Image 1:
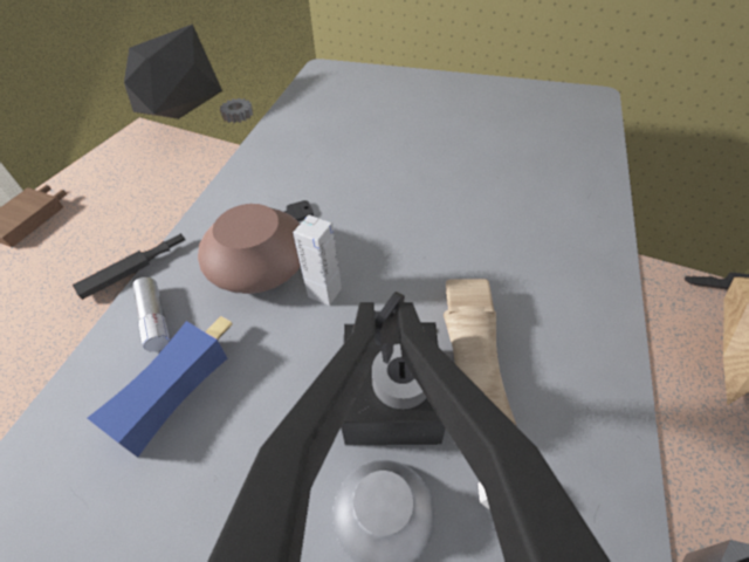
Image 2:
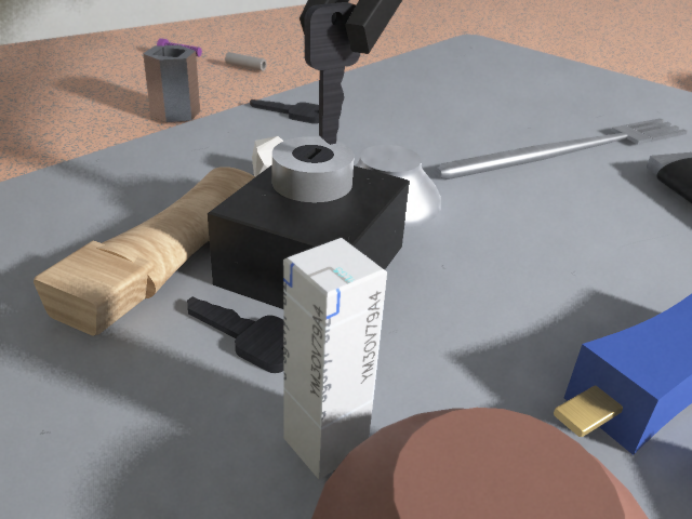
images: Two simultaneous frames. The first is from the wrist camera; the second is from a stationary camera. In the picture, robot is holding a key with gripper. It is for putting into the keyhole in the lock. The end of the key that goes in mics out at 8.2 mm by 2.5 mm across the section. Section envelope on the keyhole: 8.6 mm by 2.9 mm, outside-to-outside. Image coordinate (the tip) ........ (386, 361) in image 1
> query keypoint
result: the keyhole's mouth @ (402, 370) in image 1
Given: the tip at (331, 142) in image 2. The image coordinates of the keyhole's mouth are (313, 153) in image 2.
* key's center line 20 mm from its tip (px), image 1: (387, 337)
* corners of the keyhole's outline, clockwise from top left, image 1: (398, 362), (404, 361), (405, 378), (399, 378)
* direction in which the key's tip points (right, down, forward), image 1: [0.00, 0.61, 0.79]
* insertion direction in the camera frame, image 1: [0.04, 0.63, 0.77]
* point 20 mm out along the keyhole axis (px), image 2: (314, 96)
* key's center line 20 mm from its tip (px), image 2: (332, 82)
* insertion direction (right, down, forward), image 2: [-0.06, 0.82, 0.56]
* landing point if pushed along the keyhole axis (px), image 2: (330, 160)
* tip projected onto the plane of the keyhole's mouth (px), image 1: (386, 367)
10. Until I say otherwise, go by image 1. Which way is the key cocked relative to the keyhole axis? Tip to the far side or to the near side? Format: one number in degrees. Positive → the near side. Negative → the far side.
-1
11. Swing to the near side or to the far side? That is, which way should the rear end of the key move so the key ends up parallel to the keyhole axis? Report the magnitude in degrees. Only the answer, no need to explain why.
1 degree to the far side
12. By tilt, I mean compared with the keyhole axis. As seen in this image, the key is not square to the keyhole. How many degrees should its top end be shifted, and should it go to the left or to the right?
2 degrees, to the left
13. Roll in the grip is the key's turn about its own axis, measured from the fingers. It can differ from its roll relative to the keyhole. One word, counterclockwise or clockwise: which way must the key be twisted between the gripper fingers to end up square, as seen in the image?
counterclockwise
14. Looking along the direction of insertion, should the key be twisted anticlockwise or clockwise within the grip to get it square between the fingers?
anticlockwise
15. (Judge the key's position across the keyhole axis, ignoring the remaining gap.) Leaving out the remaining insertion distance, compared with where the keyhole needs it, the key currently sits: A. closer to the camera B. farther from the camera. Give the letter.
B
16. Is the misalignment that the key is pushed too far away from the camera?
Yes
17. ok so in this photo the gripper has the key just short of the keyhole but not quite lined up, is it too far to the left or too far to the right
too far to the left
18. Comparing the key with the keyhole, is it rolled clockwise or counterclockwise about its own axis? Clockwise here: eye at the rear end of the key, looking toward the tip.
clockwise
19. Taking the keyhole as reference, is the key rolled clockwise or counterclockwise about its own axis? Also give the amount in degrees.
32 degrees clockwise
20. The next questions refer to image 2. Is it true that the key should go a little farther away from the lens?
Yes
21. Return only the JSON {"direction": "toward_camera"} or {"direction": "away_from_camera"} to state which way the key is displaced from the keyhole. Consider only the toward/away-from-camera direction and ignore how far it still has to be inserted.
{"direction": "toward_camera"}
